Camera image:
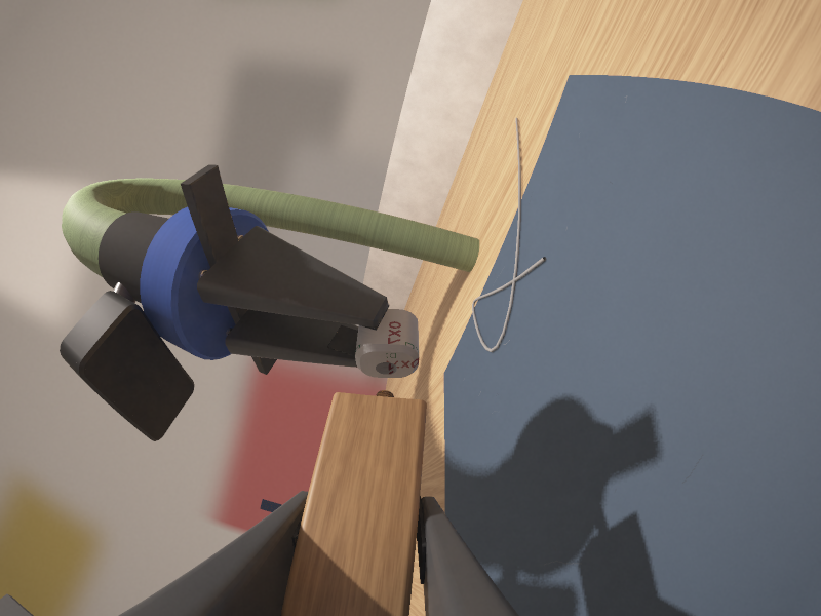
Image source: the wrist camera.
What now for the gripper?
Swing the gripped table leg's back end 5.1° right and 14.0° farther from the camera, pivoting on its tip. Then slide it straight in.

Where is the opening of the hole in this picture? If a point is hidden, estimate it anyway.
(386, 368)

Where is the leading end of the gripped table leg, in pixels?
(385, 396)

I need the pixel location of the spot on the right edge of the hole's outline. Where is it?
(397, 369)

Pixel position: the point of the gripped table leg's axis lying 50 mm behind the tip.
(361, 545)

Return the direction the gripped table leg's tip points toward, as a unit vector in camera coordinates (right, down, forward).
[0.06, -0.53, 0.84]

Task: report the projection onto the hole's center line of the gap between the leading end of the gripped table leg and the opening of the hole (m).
0.010 m

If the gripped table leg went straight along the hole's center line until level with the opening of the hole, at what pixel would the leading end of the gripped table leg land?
(386, 369)

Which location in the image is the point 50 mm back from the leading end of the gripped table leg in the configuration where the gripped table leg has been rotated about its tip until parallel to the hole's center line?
(380, 555)
